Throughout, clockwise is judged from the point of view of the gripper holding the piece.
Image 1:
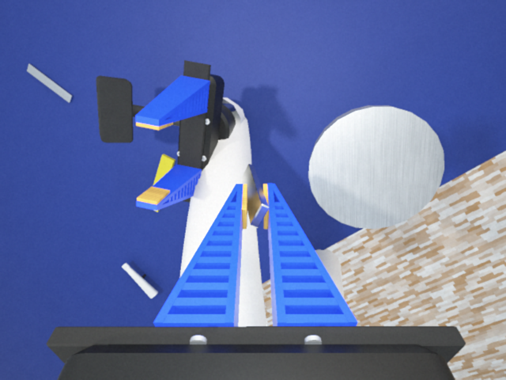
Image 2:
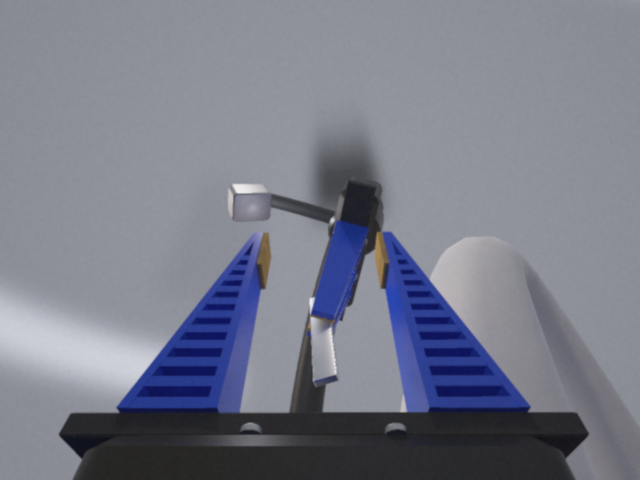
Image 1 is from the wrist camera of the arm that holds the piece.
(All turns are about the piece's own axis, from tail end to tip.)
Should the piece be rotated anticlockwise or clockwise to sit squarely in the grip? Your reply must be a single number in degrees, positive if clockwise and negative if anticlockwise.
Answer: -27
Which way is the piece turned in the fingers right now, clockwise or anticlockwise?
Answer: clockwise
